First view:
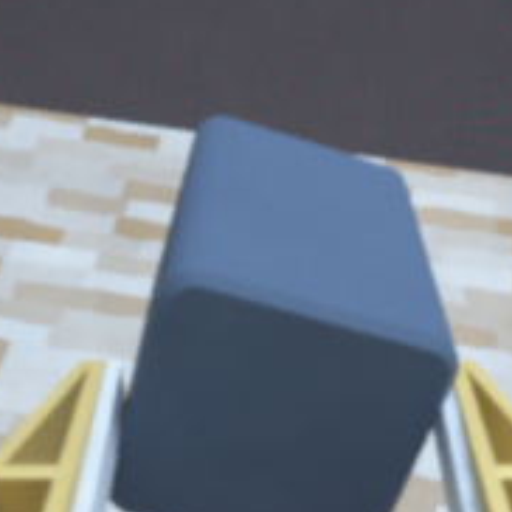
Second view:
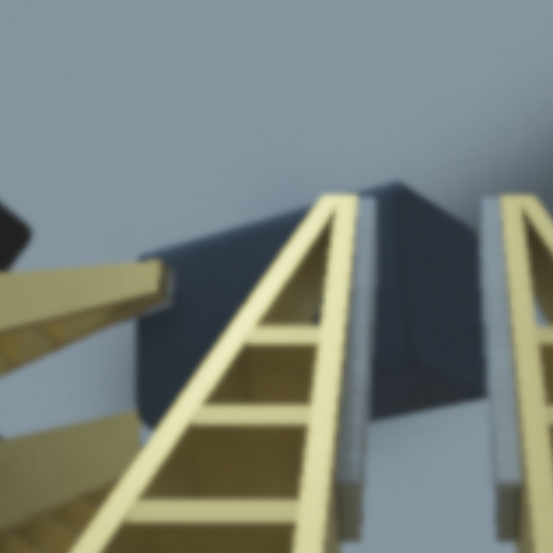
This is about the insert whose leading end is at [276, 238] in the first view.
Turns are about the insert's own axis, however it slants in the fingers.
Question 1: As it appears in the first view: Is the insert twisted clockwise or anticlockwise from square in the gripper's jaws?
clockwise
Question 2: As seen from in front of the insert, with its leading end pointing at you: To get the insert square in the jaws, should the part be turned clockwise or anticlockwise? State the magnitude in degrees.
clockwise, 17 degrees
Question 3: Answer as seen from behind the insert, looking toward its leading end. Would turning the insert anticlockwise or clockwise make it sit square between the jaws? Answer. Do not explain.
anticlockwise
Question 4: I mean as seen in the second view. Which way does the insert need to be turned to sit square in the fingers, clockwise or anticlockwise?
clockwise
